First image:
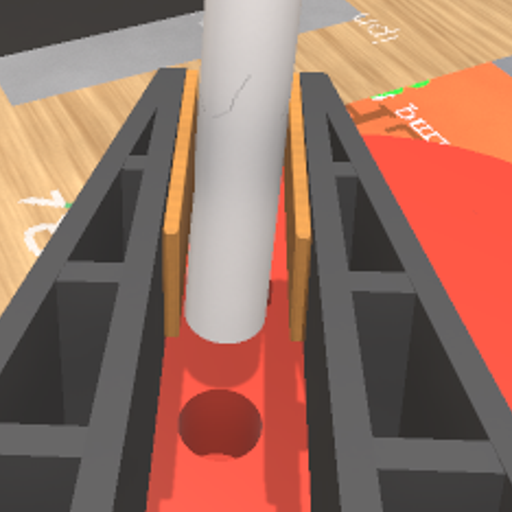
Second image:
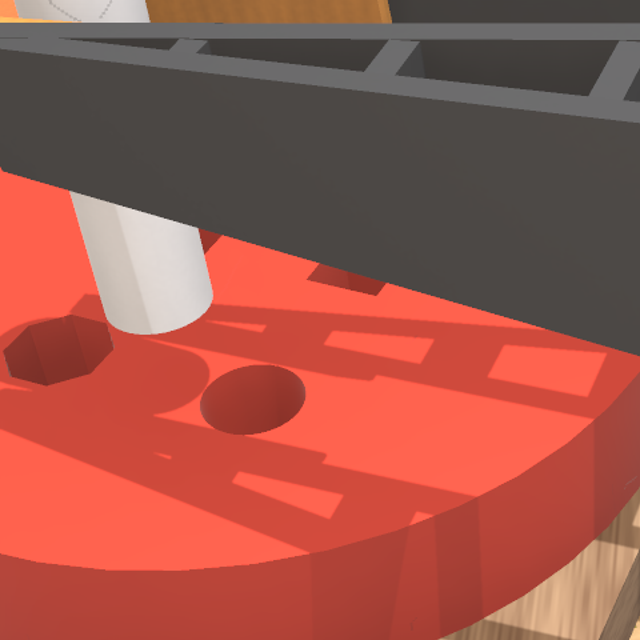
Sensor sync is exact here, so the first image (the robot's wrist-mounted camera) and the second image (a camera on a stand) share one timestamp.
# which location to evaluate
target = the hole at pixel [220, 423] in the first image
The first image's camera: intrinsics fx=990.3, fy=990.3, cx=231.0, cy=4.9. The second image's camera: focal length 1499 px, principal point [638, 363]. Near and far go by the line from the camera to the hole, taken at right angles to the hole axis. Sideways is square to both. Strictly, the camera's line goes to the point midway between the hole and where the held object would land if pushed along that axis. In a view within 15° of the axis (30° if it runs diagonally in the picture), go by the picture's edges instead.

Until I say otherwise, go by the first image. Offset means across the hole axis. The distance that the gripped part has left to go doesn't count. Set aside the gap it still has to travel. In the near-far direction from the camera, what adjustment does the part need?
Move it nearer the camera.
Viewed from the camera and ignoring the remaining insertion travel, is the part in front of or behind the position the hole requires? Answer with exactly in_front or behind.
behind
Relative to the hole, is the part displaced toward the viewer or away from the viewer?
Away from the viewer
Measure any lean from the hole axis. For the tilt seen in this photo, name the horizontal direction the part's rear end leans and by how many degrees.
Right, 2°
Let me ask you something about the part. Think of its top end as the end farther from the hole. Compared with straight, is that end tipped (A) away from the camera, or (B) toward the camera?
A
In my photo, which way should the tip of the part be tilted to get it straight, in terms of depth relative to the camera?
Away from the camera
